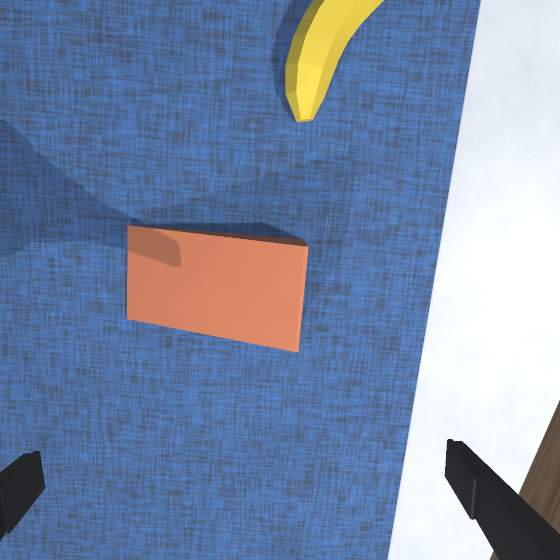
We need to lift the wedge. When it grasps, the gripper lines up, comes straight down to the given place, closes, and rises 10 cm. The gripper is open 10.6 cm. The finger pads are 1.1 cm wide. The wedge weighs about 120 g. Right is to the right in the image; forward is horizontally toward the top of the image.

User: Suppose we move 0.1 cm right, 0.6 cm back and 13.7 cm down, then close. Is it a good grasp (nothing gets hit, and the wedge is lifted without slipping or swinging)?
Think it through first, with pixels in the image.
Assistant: Open fingertips: (174, 326) and (352, 321)
Their height above the table: 1.8 cm
Way in: clear.
The fingers overlap it by 2.0 cm from their tips.
They meet a corner or a slope.
That's too steep for friction to hold.
Answer: No

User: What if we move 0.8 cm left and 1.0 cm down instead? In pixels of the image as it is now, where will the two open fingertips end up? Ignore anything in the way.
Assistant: (36, 445) and (403, 435)

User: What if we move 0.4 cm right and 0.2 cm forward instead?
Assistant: (59, 463) and (461, 452)
